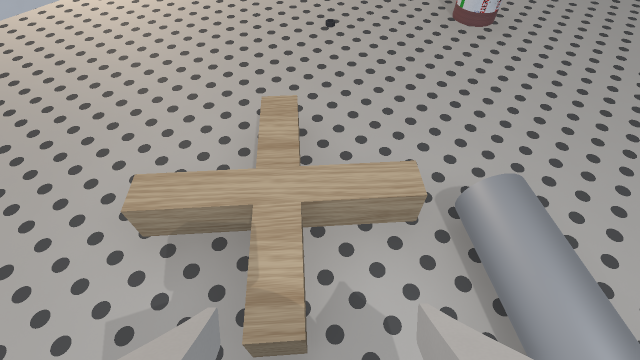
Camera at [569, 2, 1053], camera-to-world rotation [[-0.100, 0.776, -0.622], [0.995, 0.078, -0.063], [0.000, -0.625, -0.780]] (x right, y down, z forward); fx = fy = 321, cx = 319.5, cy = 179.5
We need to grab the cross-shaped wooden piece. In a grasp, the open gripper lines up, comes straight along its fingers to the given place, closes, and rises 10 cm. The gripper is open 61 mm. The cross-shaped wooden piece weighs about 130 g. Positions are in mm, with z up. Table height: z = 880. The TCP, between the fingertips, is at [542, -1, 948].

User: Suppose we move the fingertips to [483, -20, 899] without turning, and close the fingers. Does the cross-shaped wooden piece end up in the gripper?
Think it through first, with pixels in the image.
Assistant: Open fingertips: [240, 231] and [352, 230]
Their height above the table: 19 mm
Way in: clear.
The fingers overlap it by 22 mm from their tips.
Width at the pads: 29 mm
Once gripped, the pads press on it head-on.
Weight: about 130 g
Center of mass: [279, 198]
The pads can hold that.
Answer: Yes

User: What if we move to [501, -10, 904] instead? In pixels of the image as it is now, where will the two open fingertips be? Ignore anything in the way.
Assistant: [249, 260] and [371, 258]

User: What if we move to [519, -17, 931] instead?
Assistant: [209, 270] and [362, 267]

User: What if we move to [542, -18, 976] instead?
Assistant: [124, 287] and [375, 283]

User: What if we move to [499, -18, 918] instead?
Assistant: [228, 241] and [358, 239]
